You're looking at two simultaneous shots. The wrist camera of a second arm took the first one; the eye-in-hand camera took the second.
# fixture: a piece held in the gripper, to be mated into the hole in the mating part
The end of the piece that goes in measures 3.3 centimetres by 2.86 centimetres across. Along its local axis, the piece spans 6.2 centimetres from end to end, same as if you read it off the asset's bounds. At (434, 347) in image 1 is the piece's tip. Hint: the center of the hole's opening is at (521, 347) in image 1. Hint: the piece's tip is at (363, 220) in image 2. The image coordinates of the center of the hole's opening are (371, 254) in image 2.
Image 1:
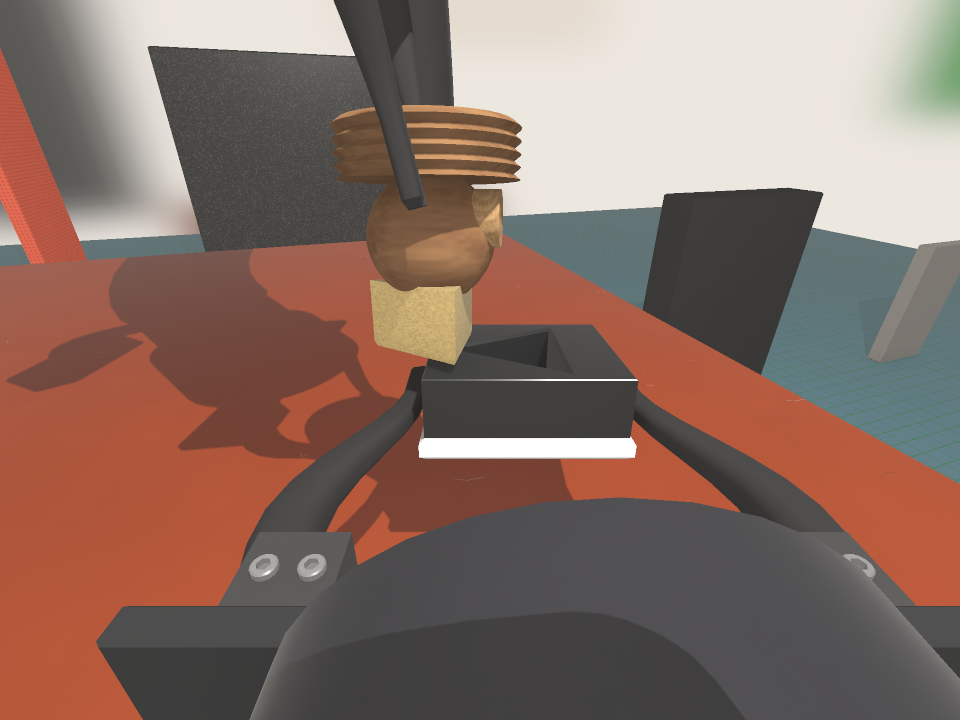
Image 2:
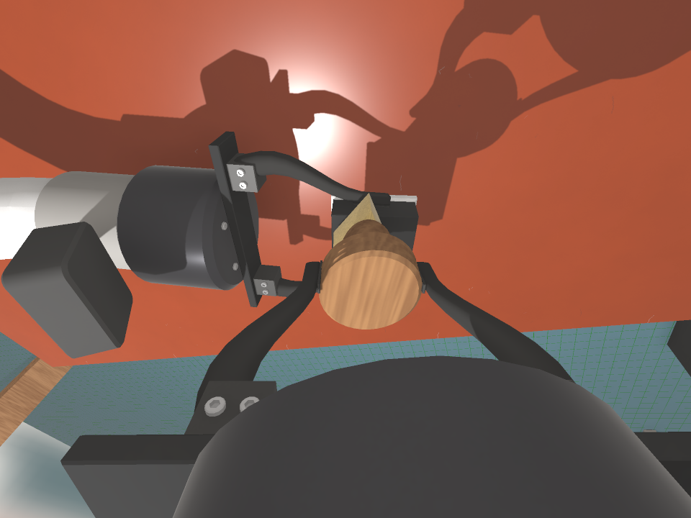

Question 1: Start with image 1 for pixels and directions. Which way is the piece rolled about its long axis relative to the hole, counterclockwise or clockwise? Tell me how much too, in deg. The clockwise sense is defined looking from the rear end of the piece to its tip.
clockwise, 7°
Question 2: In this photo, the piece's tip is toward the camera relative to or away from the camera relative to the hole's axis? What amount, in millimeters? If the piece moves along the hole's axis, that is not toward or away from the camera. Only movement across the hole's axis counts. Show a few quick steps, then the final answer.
Image 1: tip at (434, 347), hole at (521, 347)
Image 2: tip at (363, 220), hole at (371, 254)
Let g be the gap along the axis, d the offset away from image 1's camera, and s the offset to the right in image 1
s ≈ -27.6 mm
In image 1 it looks -0.9 mm out along the axis: 0.94 g + 0.33 d + 0.03 s = -0.9
In image 2 it looks -4.2 mm across the axis (right is positive): 1.0 d - 0.09 s = -4.2
Solving: g = 2.3 mm, d = -6.7 mm
Answer: toward, 6.7 mm
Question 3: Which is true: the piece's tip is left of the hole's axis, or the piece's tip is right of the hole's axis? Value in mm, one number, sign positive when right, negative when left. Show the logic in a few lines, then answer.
Tip at (434, 347), hole at (521, 347)
Gap along the axis ≈ 2.5 mm
Pushed straight in, it lands at (434, 354)
Its miss has a component of 86.7 px left
Scale that way ≈ 3.14 px/mm
Offset = 86.7 / 3.14 = 27.6 mm
Answer: -27.6
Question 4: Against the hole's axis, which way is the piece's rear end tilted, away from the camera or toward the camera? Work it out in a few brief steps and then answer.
If it were straight, the piece would be seen about 70° from end-on
It's seen about 73° from end-on
Its rear end leans 73 - 70 = 3° away from the camera, so its tip points toward the camera
Answer: away
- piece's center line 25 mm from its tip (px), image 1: (431, 265)
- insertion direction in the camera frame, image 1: [0.00, 0.93, 0.36]
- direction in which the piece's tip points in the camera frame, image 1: [0.00, 0.95, 0.32]
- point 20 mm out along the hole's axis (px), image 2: (372, 275)
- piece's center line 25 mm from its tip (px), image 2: (365, 246)
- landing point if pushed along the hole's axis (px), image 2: (363, 218)
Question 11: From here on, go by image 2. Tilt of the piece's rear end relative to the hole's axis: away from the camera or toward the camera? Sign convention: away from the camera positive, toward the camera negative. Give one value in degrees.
0
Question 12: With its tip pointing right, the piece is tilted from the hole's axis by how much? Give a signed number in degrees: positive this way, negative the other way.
-3
